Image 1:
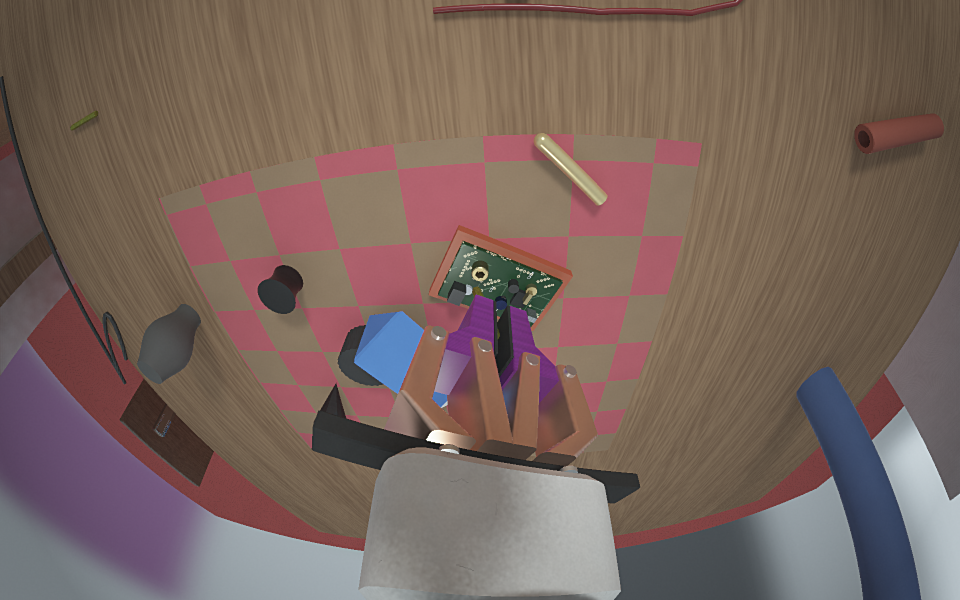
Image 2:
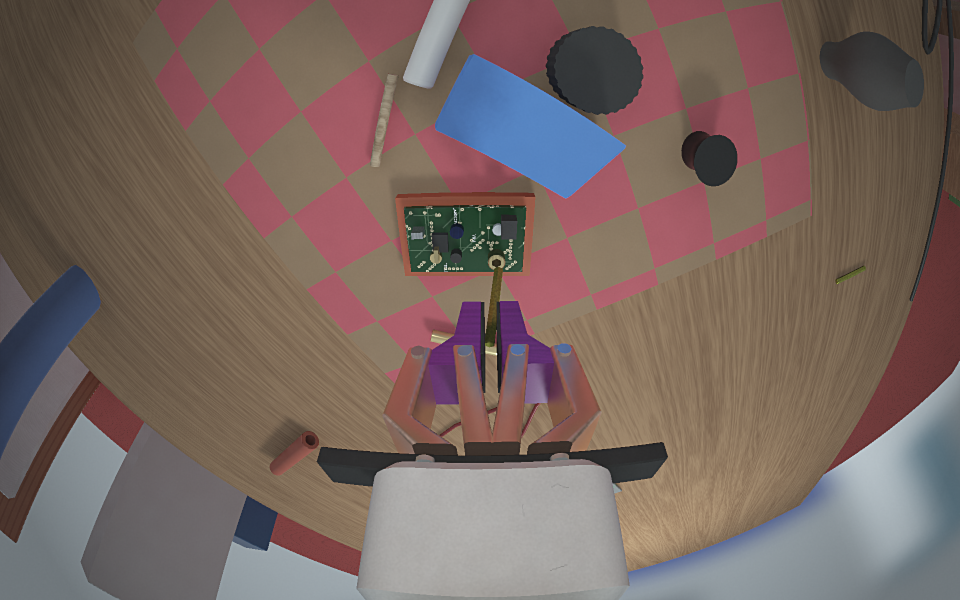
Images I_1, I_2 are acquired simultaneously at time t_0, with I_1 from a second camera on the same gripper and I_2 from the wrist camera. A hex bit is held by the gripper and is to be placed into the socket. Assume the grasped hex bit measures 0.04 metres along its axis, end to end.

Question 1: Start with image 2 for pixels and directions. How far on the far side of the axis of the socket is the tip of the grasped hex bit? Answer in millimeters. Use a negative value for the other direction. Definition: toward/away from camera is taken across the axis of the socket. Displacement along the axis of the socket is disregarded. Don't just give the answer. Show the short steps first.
Image 2: tip at x=498, y=269, socket at x=496, y=263
Image 1: tip at x=476, y=290, socket at x=480, y=274
Let g be the gap along the axis, d the offset away from image 2's camera, and s the offset to the right in image 2
s ≈ 0.8 mm
In image 2 it looks 3.0 mm out along the axis: 0.52 g + 0.86 d = 3.0
In image 1 it looks 7.3 mm out along the axis: 0.58 g - 0.78 d - 0.26 s = 7.3
Solving: g = 9.7 mm, d = -2.4 mm
Answer: -2.4

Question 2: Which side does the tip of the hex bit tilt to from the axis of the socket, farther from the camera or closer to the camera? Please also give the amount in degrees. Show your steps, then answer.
If it were straight, the hex bit would be seen about 32° from end-on
It's seen about 47° from end-on
Its back end leans 47 - 32 = 15° farther from the camera, so its tip points closer to the camera
Answer: closer, 15°

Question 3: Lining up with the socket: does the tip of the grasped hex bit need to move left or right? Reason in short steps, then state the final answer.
Tip at x=498, y=269, socket at x=496, y=263
Gap along the axis ≈ 9.8 mm
Pushed straight in, it lands at x=498, y=258
Its miss has a component of 1.6 px right
Scale that way ≈ 2.11 px/mm
Offset = 1.6 / 2.11 = 0.8 mm
Answer: left

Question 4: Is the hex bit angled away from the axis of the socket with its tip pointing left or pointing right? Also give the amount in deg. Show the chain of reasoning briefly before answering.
Tip at x=498, y=269
30 mm back along its center line: x=491, y=324
If it were straight, that would be at x=501, y=311
The difference has a component of 9.9 px left
At about 2.56 px/mm, that's 9.9 / 2.56 = 3.9 mm
Its back end leans asin(3.9 / 30) = 7° that way, so its tip points right
Answer: right, 7°

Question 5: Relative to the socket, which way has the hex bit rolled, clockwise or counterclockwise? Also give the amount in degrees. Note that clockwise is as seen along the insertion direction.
Hard to tell from this view: probably between 18° clockwise and 12° counterclockwise. I'd look again from closer, or from another side.
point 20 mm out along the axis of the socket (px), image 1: x=479, y=300
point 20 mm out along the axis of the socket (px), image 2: x=497, y=287
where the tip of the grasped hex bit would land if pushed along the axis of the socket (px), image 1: x=476, y=277
